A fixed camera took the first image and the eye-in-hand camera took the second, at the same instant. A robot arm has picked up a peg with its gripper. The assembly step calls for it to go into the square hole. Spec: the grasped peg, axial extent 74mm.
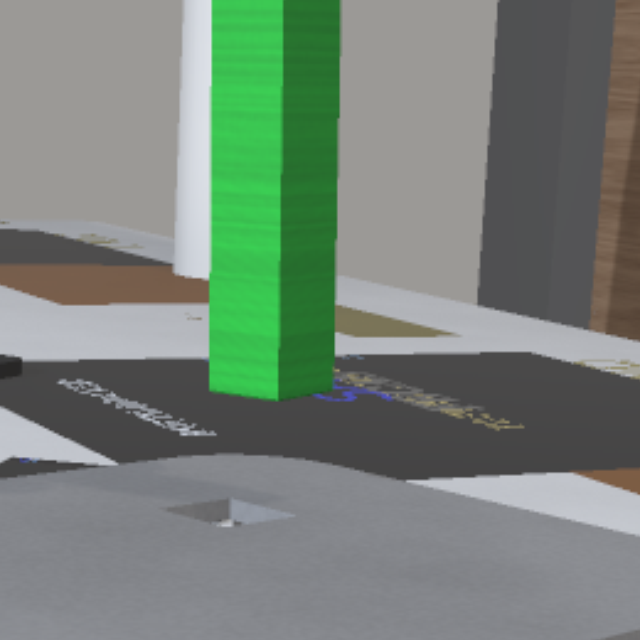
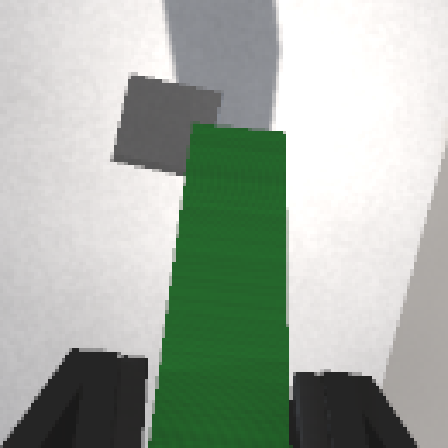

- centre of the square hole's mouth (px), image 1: [228, 512]
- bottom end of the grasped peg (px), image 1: [271, 392]
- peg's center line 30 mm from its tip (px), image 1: [275, 90]
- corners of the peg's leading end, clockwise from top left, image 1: [209, 392], [265, 382], [333, 391], [278, 402]
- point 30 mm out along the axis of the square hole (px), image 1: [241, 210]
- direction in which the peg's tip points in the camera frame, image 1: [-0.02, 0.98, 0.22]
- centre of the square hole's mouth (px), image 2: [167, 127]
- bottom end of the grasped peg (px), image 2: [234, 170]
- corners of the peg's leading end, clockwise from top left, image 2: [192, 121], [285, 131], [276, 218], [183, 208]
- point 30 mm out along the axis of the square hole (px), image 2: [156, 251]
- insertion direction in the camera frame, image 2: [0.05, -0.27, 0.96]
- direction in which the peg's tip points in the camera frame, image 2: [0.07, -0.25, 0.97]
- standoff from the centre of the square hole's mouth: 11 mm
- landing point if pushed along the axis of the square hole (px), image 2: [233, 127]
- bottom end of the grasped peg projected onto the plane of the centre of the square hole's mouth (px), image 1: [266, 502]
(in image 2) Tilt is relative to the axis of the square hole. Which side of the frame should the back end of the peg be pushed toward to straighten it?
Right
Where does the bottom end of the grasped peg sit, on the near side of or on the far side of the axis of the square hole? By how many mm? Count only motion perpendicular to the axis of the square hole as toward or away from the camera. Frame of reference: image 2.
0 mm
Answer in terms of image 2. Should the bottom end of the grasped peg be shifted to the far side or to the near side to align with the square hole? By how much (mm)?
0 mm
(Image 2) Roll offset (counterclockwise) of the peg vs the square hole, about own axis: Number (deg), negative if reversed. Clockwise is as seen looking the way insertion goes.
7
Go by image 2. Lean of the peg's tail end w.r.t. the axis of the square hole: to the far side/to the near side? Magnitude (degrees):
near side, 1 deg
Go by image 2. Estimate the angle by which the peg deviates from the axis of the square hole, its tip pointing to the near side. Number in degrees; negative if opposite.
-1
